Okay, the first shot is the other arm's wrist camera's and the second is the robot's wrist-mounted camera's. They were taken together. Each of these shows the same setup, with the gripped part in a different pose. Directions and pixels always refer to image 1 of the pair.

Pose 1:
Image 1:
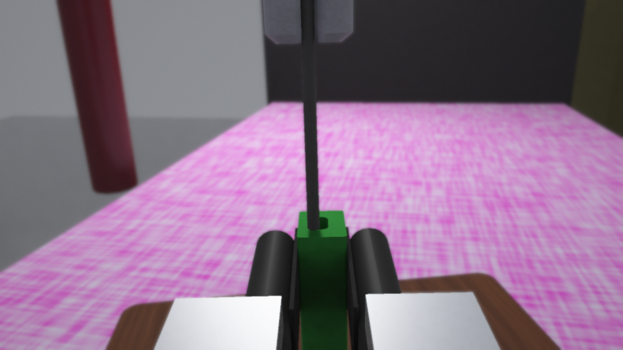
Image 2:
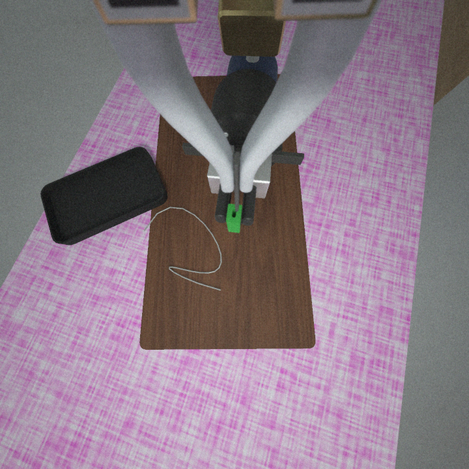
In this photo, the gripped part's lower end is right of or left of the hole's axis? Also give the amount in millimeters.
left, 2.1 mm
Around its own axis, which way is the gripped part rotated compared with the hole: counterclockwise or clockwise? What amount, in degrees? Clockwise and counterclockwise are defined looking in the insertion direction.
counterclockwise, 1°
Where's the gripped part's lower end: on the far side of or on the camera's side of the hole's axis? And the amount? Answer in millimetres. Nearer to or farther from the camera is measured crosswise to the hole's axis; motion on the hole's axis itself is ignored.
camera's side, 4.8 mm
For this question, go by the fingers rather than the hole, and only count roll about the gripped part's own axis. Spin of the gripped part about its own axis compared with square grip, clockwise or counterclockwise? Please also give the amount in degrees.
clockwise, 6°
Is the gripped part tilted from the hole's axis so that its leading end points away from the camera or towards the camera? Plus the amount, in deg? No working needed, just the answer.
0°
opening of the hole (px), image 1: [321, 223]

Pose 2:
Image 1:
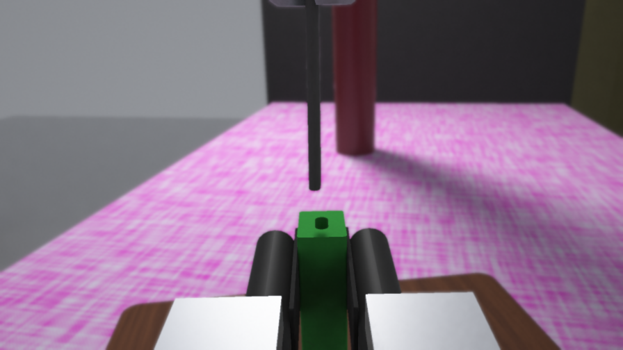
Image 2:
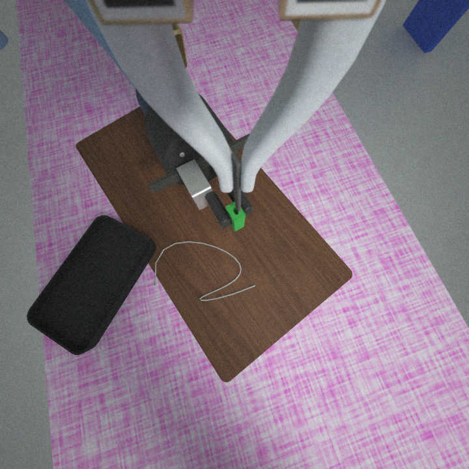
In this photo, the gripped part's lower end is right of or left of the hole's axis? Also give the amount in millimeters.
left, 1.4 mm
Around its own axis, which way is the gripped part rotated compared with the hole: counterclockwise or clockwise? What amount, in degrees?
clockwise, 3°
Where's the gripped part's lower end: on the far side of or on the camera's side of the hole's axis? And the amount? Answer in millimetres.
far side, 1.9 mm
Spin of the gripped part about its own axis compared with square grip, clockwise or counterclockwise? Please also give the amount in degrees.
counterclockwise, 26°
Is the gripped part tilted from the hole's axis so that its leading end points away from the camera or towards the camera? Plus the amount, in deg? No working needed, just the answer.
0°
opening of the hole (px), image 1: [321, 223]

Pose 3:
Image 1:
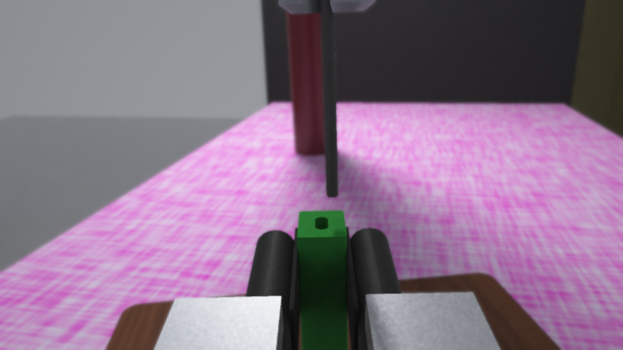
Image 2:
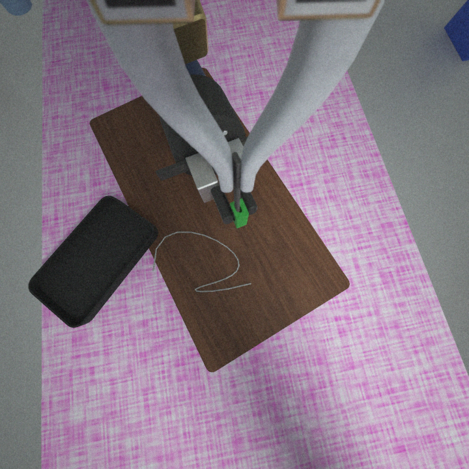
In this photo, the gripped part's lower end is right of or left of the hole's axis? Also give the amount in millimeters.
right, 2.9 mm
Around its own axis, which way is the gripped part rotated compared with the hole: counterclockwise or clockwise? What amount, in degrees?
0°
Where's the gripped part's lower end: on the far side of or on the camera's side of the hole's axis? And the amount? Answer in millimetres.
far side, 1.4 mm
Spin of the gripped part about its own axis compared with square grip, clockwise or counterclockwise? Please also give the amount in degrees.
counterclockwise, 22°
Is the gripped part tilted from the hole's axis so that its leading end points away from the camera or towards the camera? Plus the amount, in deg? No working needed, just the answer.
away, 2°
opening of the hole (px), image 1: [321, 223]

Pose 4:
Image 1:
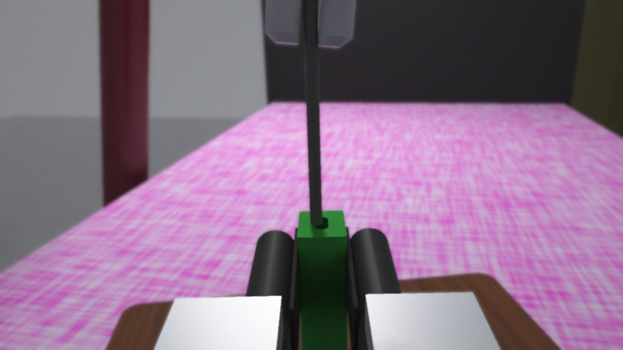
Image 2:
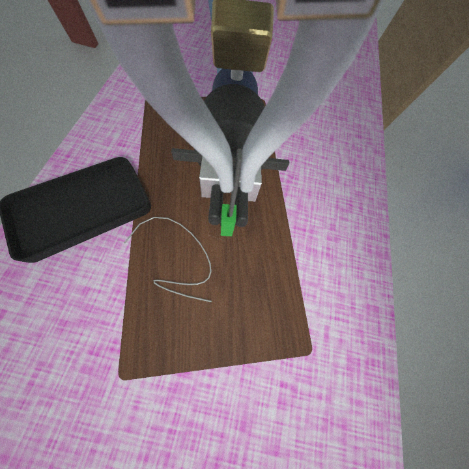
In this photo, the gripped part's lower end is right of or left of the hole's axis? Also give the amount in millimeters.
left, 1.4 mm
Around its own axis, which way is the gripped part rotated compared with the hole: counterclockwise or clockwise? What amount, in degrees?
counterclockwise, 3°
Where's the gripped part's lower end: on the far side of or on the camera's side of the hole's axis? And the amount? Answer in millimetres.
far side, 0.1 mm
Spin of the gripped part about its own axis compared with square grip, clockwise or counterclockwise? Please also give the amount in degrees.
counterclockwise, 1°
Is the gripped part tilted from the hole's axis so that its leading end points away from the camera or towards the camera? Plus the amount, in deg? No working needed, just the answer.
0°
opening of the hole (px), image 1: [321, 223]

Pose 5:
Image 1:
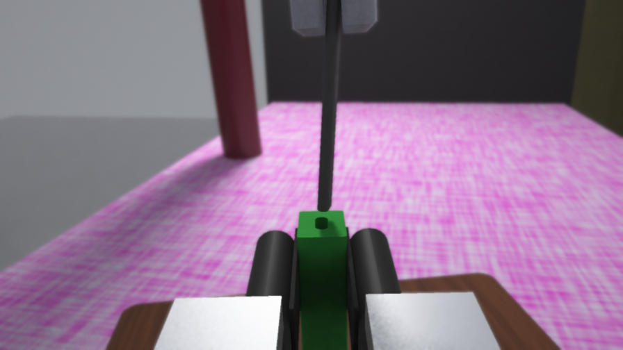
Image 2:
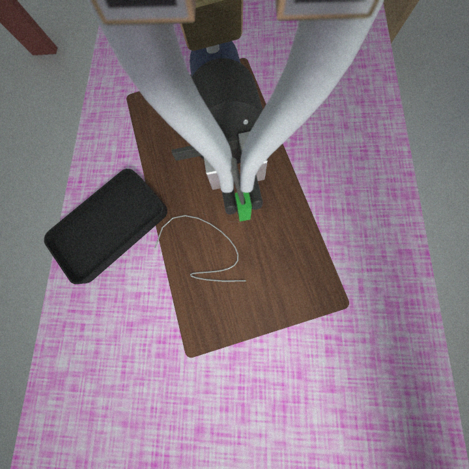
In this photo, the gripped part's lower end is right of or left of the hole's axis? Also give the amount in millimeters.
right, 0.8 mm
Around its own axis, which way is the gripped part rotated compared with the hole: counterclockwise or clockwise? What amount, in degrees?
clockwise, 11°
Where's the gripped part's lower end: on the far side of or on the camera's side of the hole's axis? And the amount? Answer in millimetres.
far side, 1.6 mm
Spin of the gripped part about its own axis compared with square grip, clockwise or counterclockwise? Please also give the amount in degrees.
clockwise, 1°
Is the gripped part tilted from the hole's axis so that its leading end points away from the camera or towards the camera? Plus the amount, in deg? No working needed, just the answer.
towards, 6°
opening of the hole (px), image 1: [321, 223]
